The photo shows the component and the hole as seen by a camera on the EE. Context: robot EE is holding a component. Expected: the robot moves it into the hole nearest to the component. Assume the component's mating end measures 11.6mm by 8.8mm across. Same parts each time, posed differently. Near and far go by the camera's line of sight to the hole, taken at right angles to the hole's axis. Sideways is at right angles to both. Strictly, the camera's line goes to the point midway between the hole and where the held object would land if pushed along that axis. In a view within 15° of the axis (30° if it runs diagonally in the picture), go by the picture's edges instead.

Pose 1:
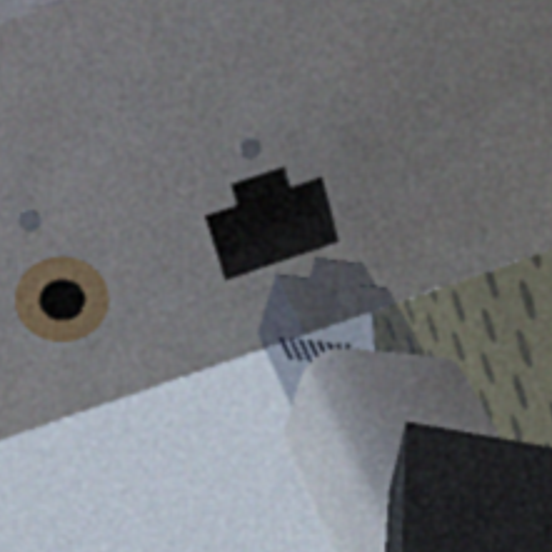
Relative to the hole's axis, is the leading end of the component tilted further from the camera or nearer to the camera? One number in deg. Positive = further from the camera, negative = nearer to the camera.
-8

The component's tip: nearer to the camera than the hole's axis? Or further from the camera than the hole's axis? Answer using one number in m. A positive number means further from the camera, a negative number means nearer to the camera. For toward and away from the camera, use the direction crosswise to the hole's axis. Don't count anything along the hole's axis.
0.0039
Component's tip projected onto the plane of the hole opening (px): (292, 259)
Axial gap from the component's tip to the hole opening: 0.0108 m

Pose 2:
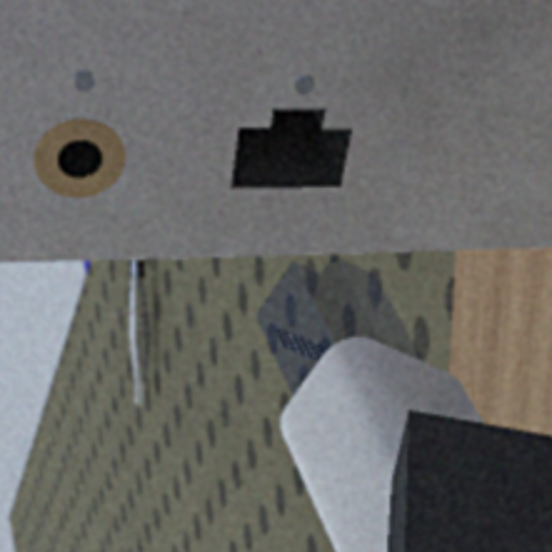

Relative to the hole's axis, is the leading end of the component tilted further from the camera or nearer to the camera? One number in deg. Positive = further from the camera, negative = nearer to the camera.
5

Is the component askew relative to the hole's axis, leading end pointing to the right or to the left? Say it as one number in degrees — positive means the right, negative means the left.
-2

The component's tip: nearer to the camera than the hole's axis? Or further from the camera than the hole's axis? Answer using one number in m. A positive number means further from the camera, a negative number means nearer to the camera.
-0.0009
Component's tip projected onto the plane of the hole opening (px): (259, 165)
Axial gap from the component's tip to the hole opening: 0.0226 m
